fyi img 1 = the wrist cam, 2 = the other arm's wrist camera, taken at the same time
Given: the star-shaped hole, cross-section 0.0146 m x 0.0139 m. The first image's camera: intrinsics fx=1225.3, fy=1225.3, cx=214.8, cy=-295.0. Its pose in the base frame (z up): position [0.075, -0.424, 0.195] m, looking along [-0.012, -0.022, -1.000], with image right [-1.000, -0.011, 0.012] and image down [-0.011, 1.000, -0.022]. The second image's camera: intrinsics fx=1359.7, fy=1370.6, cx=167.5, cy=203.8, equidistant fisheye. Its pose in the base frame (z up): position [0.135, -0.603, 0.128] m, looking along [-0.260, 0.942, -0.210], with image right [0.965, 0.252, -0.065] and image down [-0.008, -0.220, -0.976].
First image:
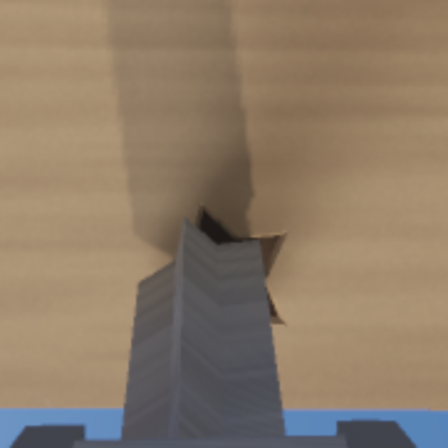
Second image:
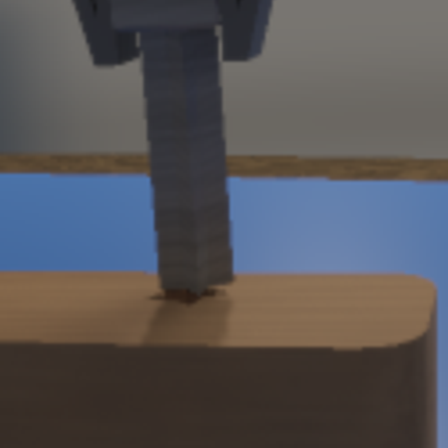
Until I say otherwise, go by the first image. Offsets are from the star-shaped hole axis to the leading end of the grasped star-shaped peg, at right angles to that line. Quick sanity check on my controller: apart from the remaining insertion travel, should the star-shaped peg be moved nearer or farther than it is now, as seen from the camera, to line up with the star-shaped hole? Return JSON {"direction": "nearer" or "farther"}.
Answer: {"direction": "farther"}

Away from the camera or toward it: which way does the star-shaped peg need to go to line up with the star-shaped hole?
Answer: away

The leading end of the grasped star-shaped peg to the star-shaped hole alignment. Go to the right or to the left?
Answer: right

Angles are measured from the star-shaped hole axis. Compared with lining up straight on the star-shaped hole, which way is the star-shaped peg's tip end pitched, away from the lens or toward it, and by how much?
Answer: Away from the lens, 1.8°

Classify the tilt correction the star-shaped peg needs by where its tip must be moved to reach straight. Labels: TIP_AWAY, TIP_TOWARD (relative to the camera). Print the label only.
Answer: TIP_TOWARD
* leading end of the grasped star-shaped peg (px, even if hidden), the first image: [205, 279]
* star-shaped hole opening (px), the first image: [224, 277]
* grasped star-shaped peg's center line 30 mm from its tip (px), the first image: [208, 426]
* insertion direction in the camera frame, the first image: [-0.01, 0.02, 1.00]
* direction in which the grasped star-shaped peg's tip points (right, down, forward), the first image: [-0.02, 0.05, 1.00]
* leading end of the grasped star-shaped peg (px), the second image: [195, 284]
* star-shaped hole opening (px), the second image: [186, 292]
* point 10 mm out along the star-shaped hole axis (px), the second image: [183, 240]
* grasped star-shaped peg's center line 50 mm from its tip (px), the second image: [176, 16]
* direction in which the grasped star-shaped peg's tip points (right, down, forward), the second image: [0.08, 0.97, 0.24]
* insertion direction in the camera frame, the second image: [0.06, 0.98, 0.21]
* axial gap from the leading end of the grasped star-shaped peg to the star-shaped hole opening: 1.8 mm
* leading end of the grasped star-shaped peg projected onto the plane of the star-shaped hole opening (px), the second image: [196, 293]
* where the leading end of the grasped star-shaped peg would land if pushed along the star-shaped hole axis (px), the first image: [205, 272]
